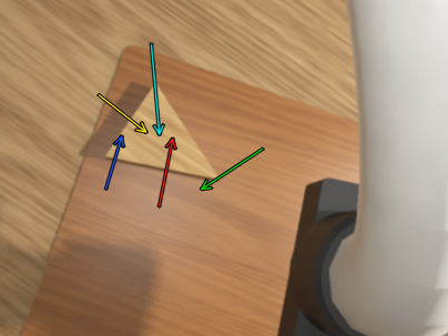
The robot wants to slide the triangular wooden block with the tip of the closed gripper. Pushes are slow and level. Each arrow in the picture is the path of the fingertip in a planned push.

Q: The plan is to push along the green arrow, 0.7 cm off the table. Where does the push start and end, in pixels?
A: From [262, 148] to [201, 189]

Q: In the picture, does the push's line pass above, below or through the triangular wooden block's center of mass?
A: Below it

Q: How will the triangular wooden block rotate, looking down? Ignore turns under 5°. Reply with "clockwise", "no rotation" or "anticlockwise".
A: clockwise
